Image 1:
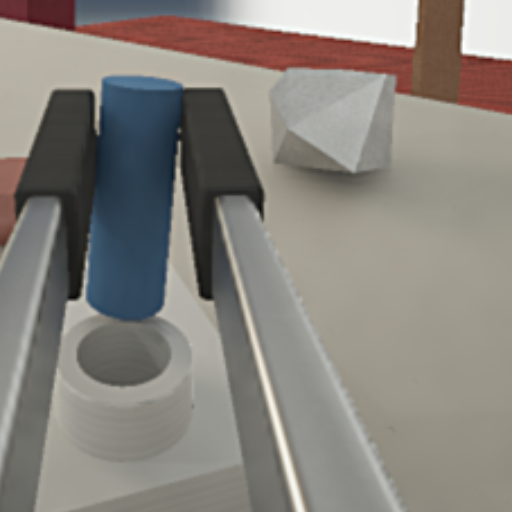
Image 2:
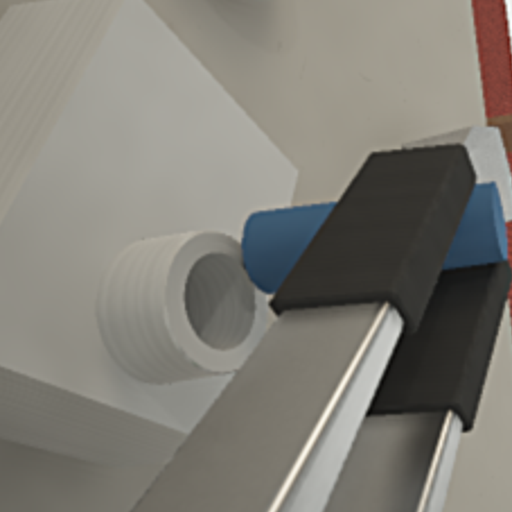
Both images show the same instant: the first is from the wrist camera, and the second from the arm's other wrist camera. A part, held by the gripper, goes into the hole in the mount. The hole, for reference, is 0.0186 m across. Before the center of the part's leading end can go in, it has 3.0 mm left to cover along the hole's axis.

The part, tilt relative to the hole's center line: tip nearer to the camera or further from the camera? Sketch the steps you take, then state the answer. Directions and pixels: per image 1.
Tip at x=125, y=297
30 mm back along its center line: x=136, y=162
If it were straight, that would be at x=124, y=165
The difference has a component of 3.7 px further from the camera
At about 1.77 px/mm, that's 3.7 / 1.77 = 2.1 mm
Its back end leans asin(2.1 / 30) = 4° that way, so its tip points nearer to the camera
So: Nearer
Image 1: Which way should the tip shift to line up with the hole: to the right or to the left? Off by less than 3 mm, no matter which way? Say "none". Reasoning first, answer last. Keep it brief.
Tip at x=125, y=297, hole at x=123, y=351
Gap along the axis ≈ 3.0 mm
Pushed straight in, it lands at x=125, y=310
Its miss has a component of 1.6 px to the right
Scale that way ≈ 4.86 px/mm
Offset = 1.6 / 4.86 = 0.3 mm
So: none
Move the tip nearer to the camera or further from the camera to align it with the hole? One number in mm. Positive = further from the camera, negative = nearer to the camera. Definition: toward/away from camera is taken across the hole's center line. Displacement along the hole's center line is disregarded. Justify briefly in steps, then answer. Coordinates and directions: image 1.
Image 1: tip at x=125, y=297, hole at x=123, y=351
Image 2: tip at x=265, y=252, hole at x=222, y=301
Let g be the gap along the axis, d the offset away from image 1's camera, and s the offset to the right in image 1
s ≈ 0.3 mm
In image 1 it looks 10.3 mm out along the axis: 0.8 g + 0.6 d = 10.3
In image 2 it looks -8.3 mm across the axis (down is positive): -0.65 d + 0.76 s = -8.3
Solving: g = 3.0 mm, d = 13.1 mm
So: -13.1
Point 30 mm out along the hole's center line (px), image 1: x=122, y=207
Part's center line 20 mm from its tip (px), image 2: x=367, y=239
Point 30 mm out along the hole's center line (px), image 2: x=381, y=275
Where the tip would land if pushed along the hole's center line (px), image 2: x=250, y=255
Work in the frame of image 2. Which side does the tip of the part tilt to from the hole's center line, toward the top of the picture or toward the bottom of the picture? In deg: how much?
1° up
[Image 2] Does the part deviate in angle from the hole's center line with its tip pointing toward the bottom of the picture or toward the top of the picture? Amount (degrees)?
1° up
